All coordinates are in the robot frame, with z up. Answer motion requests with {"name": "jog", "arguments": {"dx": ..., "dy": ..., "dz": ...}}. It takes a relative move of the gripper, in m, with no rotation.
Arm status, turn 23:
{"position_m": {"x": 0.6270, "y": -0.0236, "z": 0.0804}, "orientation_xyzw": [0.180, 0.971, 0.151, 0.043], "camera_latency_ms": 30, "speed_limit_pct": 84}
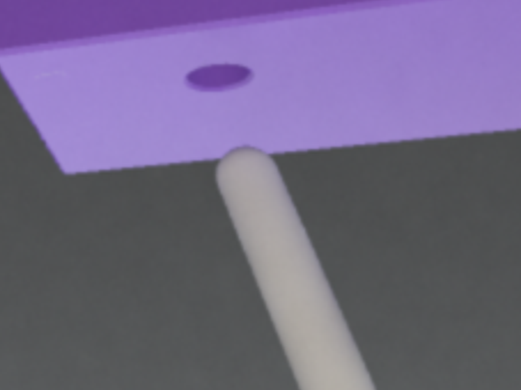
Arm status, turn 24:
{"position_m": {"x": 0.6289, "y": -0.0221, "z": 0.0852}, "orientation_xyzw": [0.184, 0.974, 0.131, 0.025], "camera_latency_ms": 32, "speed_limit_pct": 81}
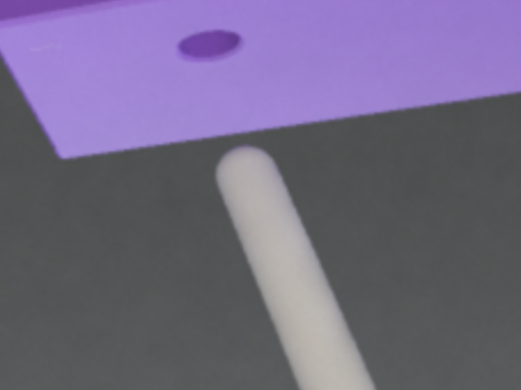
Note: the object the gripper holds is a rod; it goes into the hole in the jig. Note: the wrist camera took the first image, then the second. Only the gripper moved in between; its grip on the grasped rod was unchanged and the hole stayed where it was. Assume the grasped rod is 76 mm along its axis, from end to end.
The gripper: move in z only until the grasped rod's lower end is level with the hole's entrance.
{"name": "jog", "arguments": {"dx": 0.0000, "dy": 0.0000, "dz": -0.0120}}
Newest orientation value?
[0.184, 0.974, 0.131, 0.025]
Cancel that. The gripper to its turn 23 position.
{"name": "jog", "arguments": {"dx": -0.0019, "dy": -0.0015, "dz": -0.0048}}
